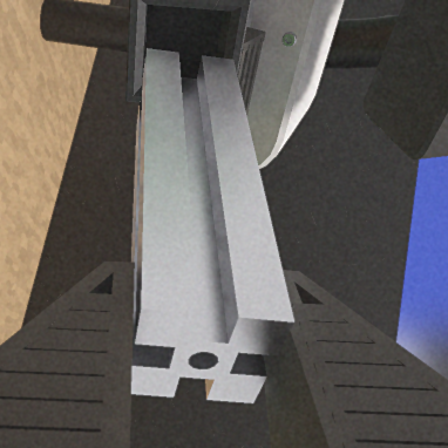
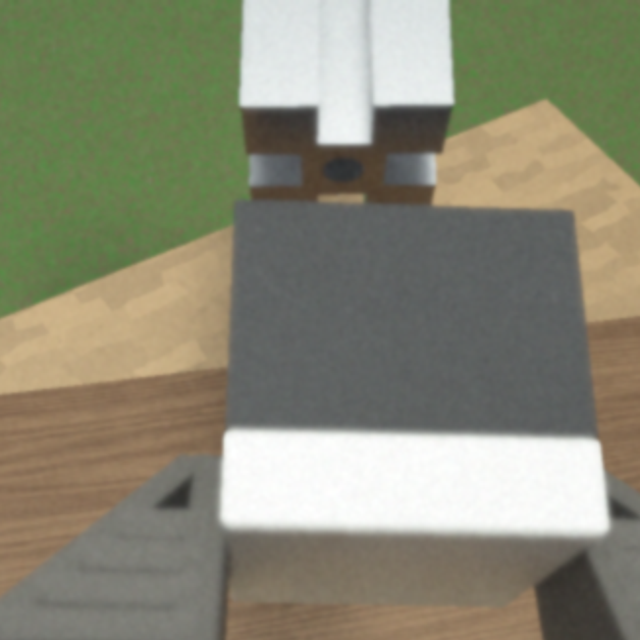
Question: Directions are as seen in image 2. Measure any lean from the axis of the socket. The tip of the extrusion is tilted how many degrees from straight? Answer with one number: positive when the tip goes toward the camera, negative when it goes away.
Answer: -2°
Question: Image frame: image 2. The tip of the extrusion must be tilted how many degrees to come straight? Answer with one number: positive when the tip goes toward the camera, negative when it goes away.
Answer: +2°
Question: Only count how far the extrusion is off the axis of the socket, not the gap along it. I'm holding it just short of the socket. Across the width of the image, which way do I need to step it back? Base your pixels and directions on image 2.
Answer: To the right.
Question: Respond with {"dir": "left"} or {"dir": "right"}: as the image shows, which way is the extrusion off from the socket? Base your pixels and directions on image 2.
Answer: {"dir": "left"}
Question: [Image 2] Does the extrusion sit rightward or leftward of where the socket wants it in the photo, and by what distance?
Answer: Leftward, 4 mm
